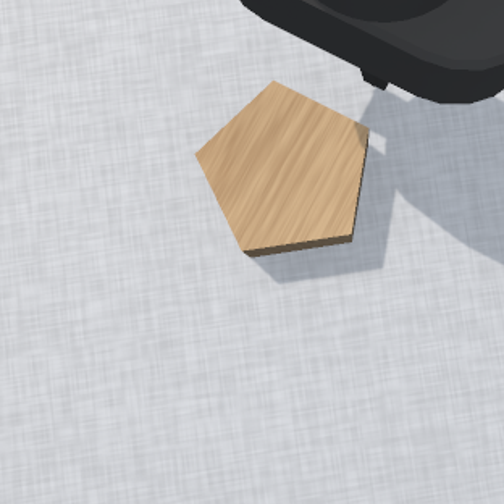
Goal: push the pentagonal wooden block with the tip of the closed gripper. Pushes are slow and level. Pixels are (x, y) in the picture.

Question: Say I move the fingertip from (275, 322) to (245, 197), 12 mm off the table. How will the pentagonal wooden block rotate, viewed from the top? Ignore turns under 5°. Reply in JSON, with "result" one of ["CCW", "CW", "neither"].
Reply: {"result": "CW"}
